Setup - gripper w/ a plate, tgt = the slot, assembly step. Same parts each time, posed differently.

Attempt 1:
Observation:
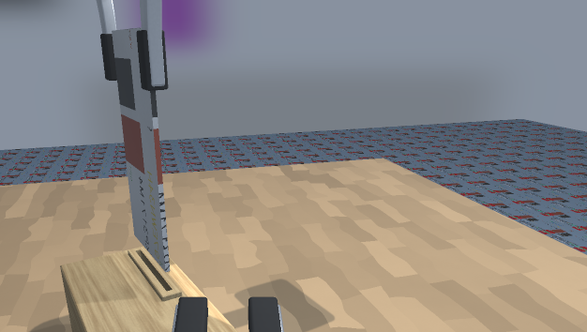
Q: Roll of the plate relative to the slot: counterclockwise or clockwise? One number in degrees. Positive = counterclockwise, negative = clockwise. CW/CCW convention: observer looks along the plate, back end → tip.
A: 0.0
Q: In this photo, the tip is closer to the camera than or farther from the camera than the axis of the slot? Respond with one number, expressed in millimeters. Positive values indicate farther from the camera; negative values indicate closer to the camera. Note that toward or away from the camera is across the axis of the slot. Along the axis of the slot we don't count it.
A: 0.0
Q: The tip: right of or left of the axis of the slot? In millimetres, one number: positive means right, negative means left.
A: 0.0
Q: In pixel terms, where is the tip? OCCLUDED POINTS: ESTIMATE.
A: (150, 251)
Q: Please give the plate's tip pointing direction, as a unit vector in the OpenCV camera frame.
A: [0.02, 0.93, 0.37]

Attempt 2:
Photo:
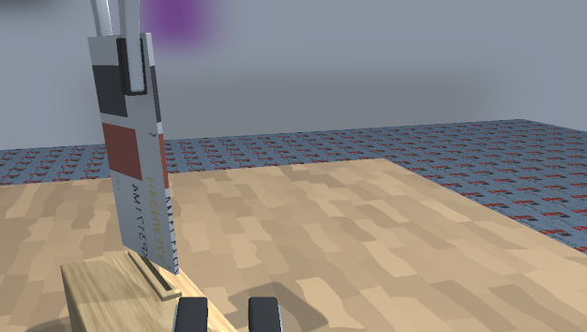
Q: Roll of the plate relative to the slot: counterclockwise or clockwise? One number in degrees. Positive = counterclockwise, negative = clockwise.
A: 14.1
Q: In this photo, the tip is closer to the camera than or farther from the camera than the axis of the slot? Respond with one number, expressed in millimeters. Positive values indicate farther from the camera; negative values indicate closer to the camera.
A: -2.3
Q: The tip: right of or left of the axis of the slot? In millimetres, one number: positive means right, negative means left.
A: -1.1
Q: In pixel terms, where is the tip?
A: (148, 258)
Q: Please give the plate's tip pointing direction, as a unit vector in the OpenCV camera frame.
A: [0.06, 0.92, 0.39]

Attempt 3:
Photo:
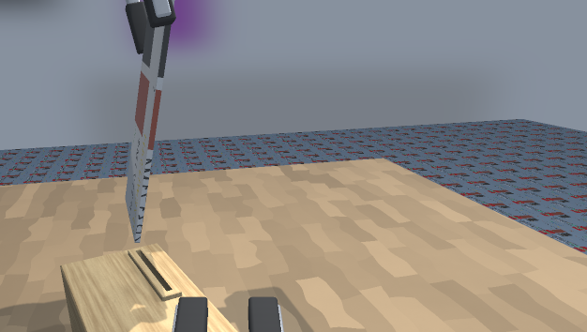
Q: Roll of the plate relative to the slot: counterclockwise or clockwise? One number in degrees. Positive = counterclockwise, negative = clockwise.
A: -10.9
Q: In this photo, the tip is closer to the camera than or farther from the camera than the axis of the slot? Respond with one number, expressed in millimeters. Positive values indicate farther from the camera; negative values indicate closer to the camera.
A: -1.9
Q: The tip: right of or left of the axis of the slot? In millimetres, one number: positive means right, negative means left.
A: -6.9
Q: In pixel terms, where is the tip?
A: (131, 218)
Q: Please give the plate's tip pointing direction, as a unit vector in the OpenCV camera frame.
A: [-0.20, 0.90, 0.38]

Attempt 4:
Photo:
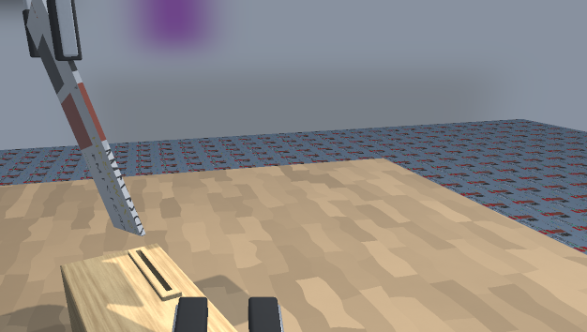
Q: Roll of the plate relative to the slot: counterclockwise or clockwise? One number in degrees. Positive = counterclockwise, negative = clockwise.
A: 2.8
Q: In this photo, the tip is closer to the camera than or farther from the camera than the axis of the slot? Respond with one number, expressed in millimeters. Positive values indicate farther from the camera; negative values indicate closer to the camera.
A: -6.6
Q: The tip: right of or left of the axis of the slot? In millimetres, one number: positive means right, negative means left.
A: -8.8
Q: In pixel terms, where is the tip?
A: (128, 230)
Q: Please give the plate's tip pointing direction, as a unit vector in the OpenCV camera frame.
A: [0.33, 0.91, 0.24]

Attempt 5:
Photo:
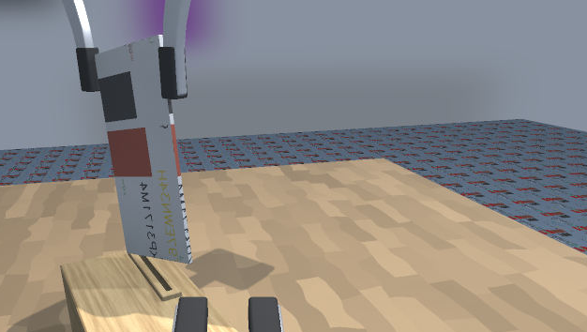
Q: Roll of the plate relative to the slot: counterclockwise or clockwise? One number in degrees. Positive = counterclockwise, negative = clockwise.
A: 22.5
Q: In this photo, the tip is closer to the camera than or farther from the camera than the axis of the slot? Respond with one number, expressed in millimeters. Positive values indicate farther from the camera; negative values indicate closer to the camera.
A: 2.0
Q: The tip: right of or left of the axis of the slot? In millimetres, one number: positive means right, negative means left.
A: 3.0
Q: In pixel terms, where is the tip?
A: (157, 257)
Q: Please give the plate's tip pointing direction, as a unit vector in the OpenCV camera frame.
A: [0.11, 0.97, 0.21]

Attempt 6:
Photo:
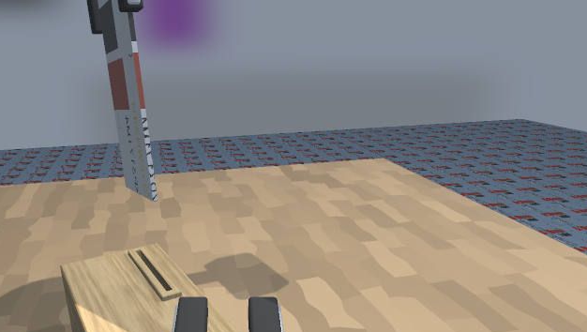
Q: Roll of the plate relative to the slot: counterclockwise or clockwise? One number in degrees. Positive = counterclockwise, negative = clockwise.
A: 0.0
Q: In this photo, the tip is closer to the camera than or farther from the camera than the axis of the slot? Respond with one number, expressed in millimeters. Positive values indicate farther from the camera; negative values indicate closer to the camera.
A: 14.9
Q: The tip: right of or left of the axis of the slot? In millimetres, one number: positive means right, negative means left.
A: -2.1
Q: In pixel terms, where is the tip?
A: (140, 193)
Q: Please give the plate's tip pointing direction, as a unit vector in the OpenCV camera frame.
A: [0.09, 0.96, 0.27]

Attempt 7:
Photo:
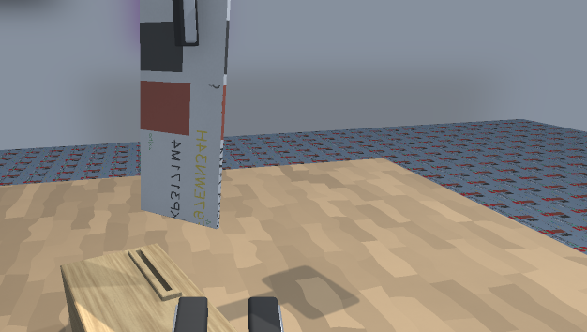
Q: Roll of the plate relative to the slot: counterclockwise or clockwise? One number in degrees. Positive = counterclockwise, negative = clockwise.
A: 29.4
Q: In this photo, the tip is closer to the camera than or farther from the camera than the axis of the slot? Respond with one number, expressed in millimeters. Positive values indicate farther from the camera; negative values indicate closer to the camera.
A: 3.7
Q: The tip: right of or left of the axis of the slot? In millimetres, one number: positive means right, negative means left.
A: 13.9
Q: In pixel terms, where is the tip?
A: (177, 218)
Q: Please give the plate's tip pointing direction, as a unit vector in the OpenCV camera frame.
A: [-0.05, 0.96, 0.29]

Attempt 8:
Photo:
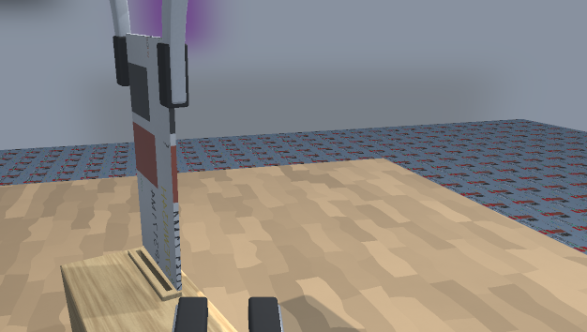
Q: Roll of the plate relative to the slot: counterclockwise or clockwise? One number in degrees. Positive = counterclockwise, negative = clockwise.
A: 0.0
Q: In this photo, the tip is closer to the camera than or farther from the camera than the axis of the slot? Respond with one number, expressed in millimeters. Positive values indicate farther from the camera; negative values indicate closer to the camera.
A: -10.1
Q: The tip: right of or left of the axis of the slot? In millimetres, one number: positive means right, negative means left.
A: 3.9
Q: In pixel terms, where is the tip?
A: (160, 265)
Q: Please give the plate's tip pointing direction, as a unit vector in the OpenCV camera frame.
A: [-0.01, 0.91, 0.41]
